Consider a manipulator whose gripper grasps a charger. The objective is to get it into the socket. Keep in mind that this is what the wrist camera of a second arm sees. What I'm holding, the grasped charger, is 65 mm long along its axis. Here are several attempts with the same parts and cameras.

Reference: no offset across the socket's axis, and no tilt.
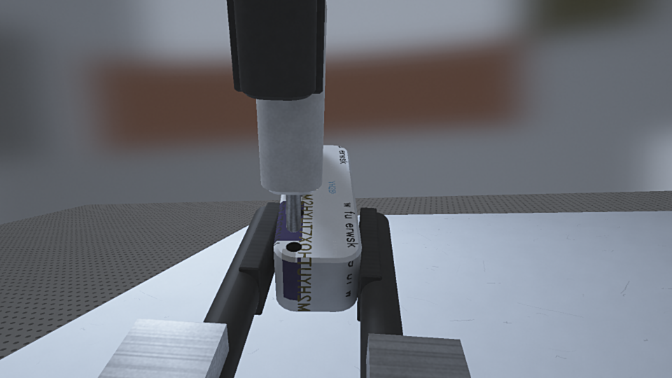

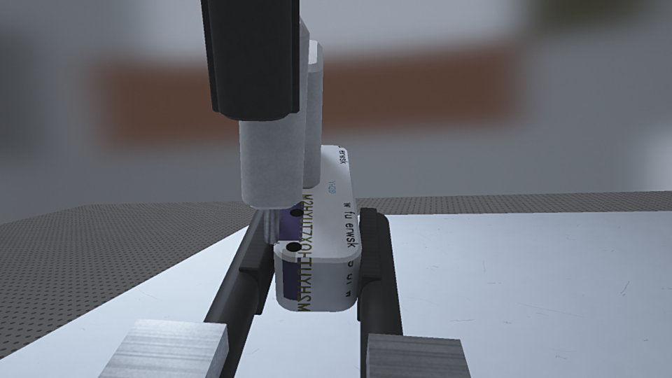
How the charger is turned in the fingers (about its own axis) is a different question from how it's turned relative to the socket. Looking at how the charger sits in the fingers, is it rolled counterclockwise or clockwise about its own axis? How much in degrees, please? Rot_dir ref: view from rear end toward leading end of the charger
Counterclockwise, 5°
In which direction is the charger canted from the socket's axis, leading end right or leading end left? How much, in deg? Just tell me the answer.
Left, 2°
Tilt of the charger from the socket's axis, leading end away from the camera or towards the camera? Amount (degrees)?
0°
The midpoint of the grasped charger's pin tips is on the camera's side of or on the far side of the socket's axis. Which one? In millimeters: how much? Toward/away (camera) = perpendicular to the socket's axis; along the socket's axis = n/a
Far side, 1.1 mm
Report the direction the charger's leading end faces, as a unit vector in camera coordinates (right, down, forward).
[-0.08, 0.86, 0.51]

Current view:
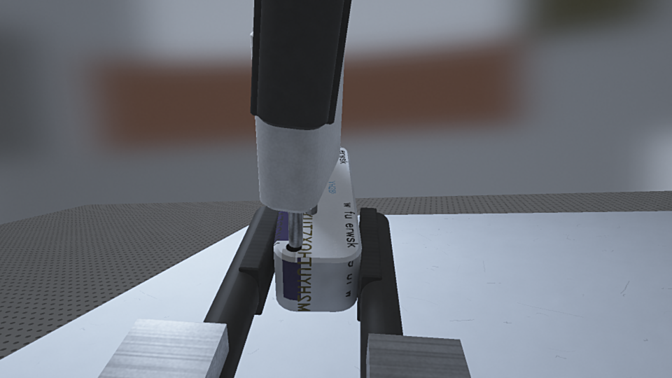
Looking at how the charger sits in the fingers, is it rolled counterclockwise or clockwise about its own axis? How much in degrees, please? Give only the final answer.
Clockwise, 13°
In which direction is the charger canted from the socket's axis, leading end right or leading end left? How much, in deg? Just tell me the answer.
0°
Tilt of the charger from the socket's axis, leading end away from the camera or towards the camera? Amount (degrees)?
Towards, 1°
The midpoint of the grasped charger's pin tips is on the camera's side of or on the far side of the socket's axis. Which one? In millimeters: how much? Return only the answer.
0.0 mm
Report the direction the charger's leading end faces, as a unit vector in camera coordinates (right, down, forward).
[-0.04, 0.87, 0.49]

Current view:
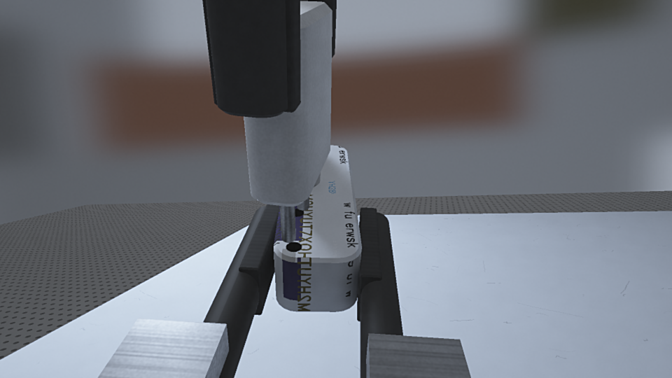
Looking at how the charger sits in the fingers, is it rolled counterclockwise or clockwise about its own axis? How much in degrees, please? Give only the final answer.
Clockwise, 1°
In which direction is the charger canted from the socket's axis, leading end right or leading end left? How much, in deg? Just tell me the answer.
Right, 1°
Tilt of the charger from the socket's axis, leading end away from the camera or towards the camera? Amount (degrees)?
Towards, 2°
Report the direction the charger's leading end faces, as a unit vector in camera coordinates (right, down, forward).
[-0.02, 0.87, 0.48]

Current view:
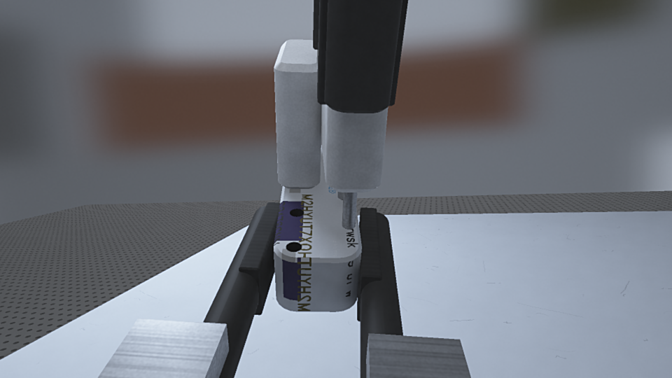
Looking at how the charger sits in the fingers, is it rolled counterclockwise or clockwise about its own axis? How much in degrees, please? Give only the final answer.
0°
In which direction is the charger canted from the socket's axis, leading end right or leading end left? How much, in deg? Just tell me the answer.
Right, 1°
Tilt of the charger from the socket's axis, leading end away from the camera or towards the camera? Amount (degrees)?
Towards, 3°
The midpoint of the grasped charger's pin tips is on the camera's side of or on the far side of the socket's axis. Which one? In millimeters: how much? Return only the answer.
Far side, 7.9 mm
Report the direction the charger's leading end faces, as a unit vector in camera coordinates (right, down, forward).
[-0.03, 0.88, 0.48]

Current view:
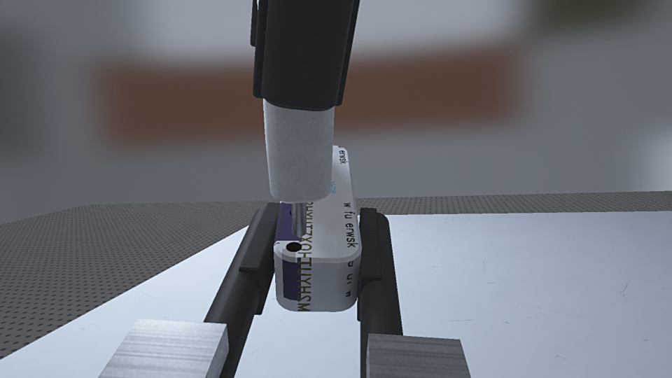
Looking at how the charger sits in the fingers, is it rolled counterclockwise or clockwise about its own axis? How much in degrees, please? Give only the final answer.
0°
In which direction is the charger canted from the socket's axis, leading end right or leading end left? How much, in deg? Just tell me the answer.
0°
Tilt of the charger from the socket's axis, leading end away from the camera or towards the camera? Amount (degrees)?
Away, 2°
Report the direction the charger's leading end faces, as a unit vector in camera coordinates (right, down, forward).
[-0.04, 0.84, 0.55]

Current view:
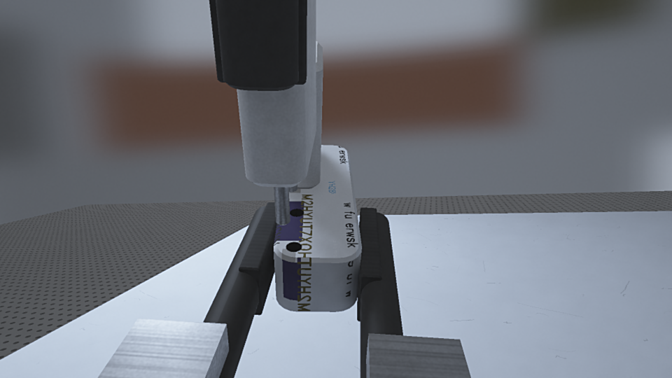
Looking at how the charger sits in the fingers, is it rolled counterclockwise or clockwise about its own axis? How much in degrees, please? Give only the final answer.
Clockwise, 4°
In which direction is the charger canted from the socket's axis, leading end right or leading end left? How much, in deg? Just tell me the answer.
Right, 1°
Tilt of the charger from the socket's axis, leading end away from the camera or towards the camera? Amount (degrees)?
0°
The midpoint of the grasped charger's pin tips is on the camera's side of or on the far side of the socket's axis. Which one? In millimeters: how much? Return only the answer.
Far side, 1.6 mm
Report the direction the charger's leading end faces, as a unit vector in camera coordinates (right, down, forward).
[-0.02, 0.86, 0.51]

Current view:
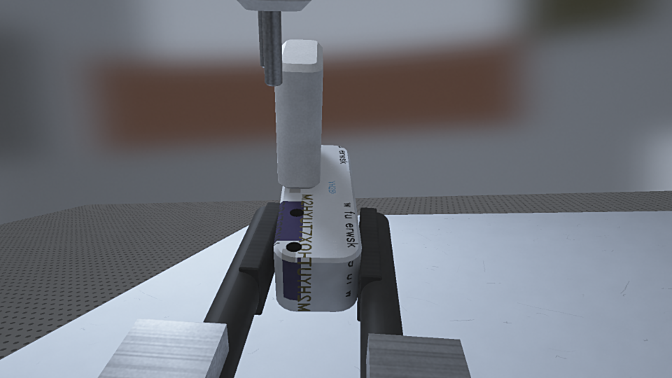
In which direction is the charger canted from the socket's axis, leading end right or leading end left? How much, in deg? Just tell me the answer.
0°
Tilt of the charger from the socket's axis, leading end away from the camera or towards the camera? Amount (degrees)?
Towards, 2°
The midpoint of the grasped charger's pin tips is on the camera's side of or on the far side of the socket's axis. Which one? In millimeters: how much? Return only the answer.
Camera's side, 0.5 mm
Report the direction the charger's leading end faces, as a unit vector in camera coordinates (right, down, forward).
[-0.04, 0.88, 0.48]
